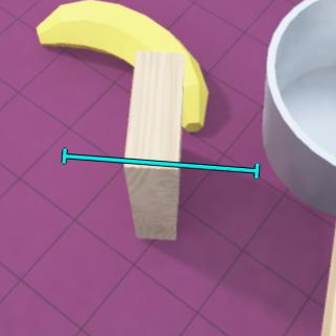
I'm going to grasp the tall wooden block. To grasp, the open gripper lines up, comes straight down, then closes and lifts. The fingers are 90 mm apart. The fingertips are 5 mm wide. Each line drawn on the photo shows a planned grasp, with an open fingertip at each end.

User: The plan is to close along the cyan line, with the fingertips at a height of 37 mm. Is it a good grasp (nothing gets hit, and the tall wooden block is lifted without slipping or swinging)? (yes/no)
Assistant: yes
